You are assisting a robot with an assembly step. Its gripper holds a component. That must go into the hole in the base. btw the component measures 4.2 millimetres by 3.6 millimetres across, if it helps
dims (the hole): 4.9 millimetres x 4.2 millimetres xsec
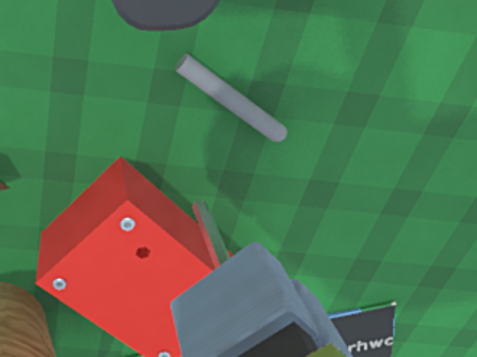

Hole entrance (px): [143, 252]
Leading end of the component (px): [199, 204]
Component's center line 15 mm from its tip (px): [211, 233]
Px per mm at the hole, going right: 3.2
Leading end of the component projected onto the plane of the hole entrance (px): [197, 200]

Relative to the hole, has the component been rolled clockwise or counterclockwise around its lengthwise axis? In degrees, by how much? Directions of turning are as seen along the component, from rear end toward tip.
Can't tell exactly from this view: somewhere between 6 deg clockwise and 25 deg counterclockwise. I'd look again from closer, or from another side.

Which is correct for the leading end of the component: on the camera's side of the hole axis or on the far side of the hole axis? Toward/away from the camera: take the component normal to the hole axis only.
Camera's side

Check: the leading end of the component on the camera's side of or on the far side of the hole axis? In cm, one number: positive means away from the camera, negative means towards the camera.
-1.27

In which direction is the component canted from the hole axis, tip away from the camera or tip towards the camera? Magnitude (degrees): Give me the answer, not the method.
0 deg

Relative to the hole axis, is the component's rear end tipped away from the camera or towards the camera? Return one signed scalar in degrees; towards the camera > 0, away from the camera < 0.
0
